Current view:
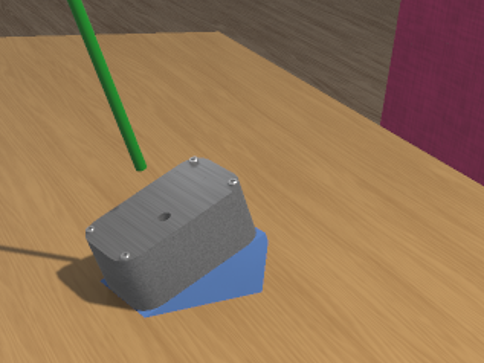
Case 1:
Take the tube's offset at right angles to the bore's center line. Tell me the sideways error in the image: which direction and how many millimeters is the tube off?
Left, 1.4 mm
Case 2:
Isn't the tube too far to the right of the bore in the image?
No
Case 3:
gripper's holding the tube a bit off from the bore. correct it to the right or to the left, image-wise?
to the right
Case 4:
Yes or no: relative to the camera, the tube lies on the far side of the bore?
Yes
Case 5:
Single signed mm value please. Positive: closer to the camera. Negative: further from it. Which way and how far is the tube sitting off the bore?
-13.6
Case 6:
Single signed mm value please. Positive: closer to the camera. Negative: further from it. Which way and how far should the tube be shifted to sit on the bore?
13.6
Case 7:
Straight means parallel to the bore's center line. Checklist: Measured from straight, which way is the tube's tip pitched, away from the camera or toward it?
The tip is pitched 2° away from the camera.
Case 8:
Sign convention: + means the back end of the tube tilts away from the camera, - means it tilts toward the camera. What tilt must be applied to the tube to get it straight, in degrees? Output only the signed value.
+2
